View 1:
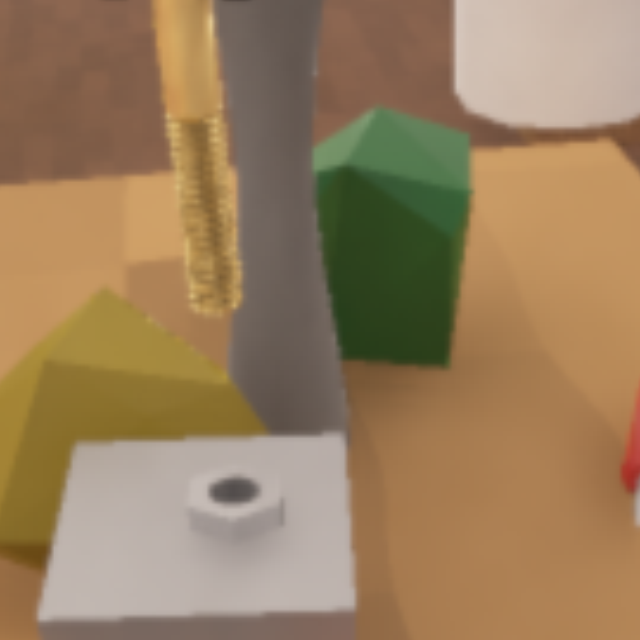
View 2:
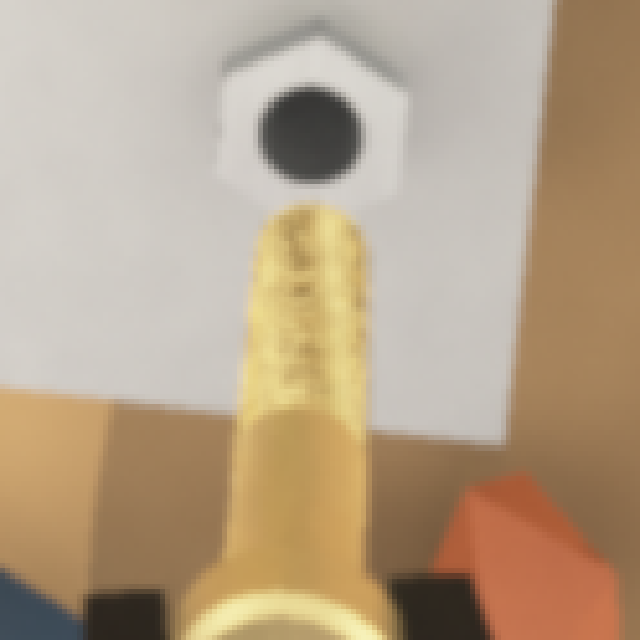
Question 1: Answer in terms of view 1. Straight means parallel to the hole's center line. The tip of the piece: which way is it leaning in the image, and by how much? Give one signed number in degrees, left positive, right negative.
-2°

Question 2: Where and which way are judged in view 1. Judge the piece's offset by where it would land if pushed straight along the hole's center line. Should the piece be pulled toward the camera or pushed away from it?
pulled

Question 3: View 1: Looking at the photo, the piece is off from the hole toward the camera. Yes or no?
No

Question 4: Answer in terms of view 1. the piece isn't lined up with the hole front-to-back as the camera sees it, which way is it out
back, away from the camera
